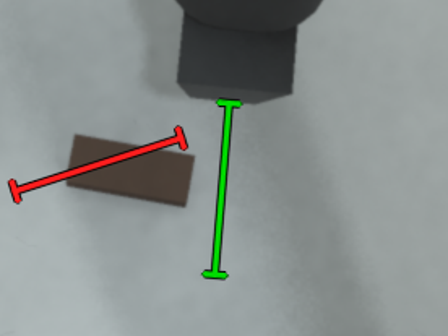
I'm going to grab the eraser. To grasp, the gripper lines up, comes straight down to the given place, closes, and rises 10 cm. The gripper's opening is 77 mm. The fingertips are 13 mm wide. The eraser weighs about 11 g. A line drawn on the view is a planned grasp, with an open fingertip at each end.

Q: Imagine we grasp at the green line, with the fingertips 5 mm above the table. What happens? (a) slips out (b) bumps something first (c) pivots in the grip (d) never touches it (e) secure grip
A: d
